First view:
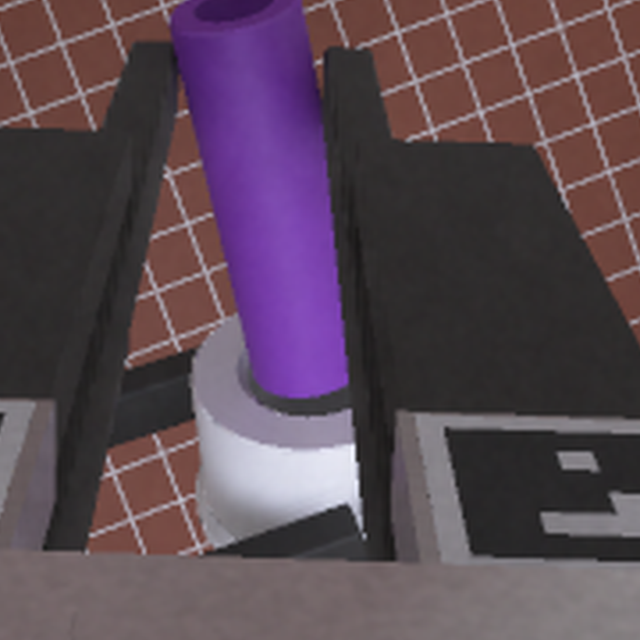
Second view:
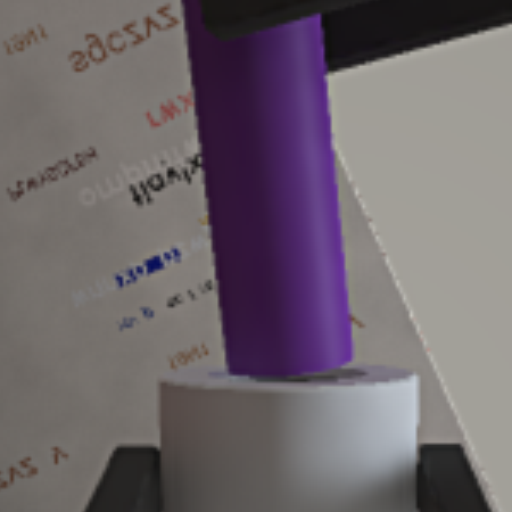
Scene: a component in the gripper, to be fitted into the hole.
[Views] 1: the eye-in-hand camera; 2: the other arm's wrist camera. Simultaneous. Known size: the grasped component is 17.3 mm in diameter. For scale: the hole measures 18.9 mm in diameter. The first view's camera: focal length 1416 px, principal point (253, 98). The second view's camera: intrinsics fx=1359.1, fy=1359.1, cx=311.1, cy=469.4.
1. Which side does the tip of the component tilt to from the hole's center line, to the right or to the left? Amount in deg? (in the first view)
Right, 7°

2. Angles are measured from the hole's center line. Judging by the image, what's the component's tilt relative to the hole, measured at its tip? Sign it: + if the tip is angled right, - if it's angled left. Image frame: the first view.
7°

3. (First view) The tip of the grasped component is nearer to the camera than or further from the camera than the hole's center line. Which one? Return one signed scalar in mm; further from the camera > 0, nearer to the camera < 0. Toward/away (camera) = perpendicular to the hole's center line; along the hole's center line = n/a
-0.3

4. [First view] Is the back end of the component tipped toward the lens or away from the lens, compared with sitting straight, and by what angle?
Away from the lens, 4°

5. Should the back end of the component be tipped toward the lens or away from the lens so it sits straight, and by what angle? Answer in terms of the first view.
Toward the lens, 4°

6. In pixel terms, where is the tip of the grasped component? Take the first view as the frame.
(310, 359)

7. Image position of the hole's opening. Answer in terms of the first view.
(311, 365)

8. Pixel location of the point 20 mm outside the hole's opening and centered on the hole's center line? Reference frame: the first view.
(302, 252)

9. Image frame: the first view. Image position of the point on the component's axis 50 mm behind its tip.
(242, 46)

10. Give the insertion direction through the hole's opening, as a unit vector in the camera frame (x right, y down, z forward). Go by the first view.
[0.08, 0.87, 0.49]

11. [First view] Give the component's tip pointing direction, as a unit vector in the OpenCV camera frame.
[0.19, 0.89, 0.42]

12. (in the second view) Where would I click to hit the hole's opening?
(288, 373)

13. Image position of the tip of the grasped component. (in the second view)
(290, 363)

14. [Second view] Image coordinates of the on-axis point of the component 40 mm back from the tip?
(256, 56)

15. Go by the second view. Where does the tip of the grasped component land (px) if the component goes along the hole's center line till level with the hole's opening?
(290, 373)

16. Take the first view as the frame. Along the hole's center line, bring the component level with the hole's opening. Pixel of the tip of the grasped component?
(311, 366)

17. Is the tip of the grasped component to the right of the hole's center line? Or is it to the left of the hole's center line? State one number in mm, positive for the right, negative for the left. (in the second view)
0.3

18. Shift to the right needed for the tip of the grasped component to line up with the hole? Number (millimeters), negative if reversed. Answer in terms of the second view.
-0.3
